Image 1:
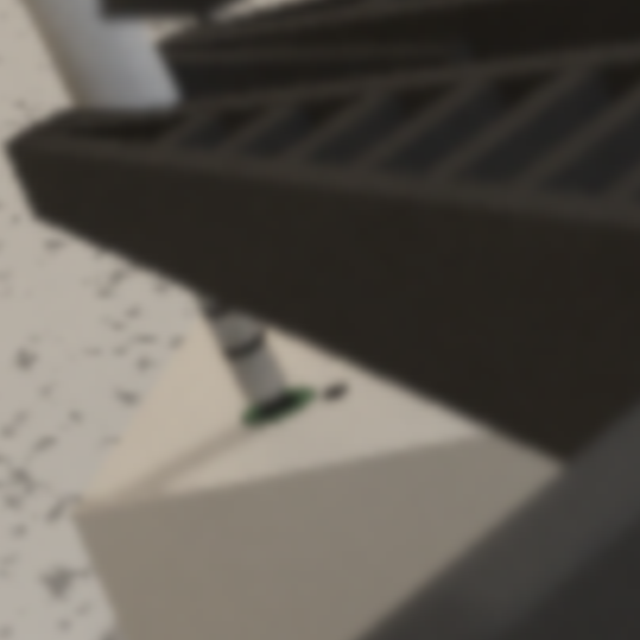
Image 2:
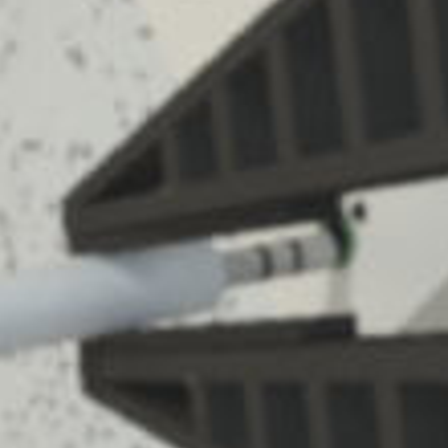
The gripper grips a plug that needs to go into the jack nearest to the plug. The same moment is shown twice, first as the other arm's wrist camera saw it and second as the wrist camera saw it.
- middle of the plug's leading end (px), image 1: [268, 394]
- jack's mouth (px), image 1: [278, 406]
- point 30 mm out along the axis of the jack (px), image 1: [126, 32]
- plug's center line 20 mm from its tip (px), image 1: [153, 159]
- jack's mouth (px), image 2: [336, 238]
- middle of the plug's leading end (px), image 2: [328, 248]
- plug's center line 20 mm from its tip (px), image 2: [147, 285]
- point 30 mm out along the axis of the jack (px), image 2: [55, 267]
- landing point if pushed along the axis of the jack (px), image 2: [341, 247]
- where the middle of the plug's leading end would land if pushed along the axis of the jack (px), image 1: [275, 412]

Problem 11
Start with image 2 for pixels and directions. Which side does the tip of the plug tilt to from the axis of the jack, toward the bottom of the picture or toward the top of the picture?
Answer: up

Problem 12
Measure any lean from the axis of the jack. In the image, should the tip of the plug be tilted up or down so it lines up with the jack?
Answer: down

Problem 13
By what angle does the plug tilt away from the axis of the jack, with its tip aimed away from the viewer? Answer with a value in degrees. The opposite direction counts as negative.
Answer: 0

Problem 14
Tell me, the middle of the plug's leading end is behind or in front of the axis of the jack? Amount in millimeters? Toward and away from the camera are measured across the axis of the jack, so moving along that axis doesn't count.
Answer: in front, 0.6 mm
